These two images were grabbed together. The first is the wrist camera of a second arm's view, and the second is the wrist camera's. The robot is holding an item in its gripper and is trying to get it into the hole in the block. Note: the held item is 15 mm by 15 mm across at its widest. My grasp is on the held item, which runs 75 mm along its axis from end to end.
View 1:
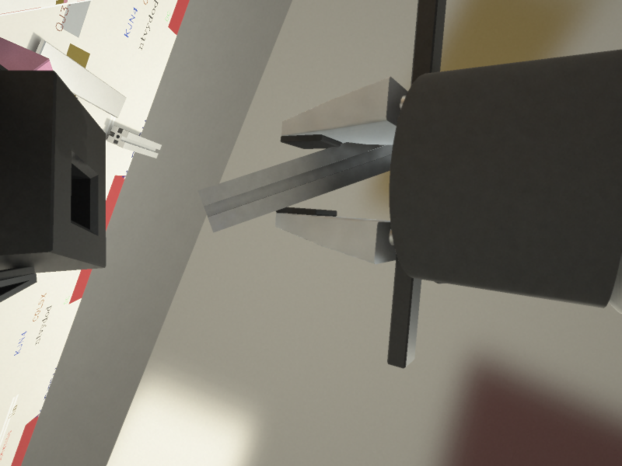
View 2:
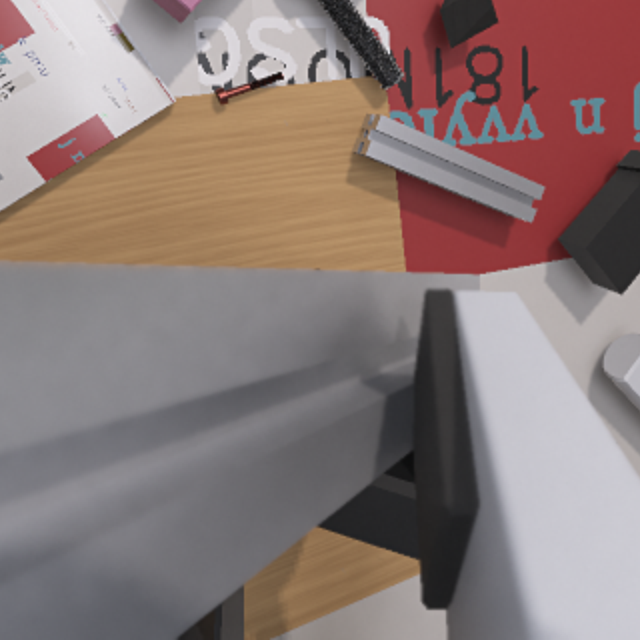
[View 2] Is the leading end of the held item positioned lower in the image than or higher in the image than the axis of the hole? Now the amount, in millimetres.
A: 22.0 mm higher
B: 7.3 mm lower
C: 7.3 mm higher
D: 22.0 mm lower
A
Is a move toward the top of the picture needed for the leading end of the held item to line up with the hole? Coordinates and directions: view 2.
no
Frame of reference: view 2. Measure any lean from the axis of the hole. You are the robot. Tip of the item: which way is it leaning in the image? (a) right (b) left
a
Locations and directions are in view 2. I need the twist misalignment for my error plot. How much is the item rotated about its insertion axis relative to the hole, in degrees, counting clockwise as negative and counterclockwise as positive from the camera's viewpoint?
15°
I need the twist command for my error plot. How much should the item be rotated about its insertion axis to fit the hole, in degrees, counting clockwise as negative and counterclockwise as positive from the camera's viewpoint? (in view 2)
-15°
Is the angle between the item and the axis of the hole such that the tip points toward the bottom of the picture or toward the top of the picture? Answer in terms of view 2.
down
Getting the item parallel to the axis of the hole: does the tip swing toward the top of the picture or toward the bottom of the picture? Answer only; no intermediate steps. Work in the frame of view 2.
up
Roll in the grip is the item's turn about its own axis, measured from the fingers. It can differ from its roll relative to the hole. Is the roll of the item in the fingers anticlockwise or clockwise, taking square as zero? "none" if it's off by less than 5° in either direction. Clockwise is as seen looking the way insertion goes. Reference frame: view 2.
none
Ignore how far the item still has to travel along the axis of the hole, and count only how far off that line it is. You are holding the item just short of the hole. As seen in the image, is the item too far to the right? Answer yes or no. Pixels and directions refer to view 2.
Yes
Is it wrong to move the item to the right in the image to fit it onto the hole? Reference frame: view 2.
Yes
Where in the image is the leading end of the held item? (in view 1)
(205, 211)
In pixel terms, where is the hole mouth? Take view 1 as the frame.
(85, 196)
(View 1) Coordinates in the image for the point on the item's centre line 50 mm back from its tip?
(333, 168)
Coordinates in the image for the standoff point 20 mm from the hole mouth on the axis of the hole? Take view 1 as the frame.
(158, 192)
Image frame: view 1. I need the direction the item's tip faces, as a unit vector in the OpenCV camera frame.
[-0.92, 0.34, -0.20]
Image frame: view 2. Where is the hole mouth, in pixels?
(386, 428)
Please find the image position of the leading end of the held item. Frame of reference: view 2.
(422, 331)
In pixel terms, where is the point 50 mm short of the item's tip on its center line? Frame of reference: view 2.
(176, 395)
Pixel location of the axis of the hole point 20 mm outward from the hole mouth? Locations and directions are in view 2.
(375, 472)
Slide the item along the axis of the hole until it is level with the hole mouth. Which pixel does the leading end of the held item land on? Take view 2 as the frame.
(426, 301)
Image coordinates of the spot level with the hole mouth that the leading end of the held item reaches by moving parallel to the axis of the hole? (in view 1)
(112, 216)
